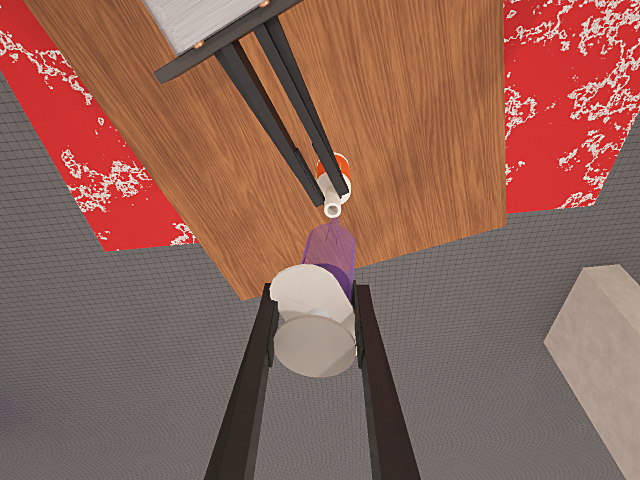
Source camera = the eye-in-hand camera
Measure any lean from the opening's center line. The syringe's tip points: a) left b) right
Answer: b
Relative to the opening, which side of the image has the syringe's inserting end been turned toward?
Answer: Right
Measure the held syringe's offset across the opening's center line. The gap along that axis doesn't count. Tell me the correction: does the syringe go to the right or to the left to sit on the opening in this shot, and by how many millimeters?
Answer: To the left, 1.1 millimeters
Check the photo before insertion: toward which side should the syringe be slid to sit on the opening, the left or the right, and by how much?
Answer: The left, 1.1 mm
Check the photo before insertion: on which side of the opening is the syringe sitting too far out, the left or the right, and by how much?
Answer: The right, 1.1 mm
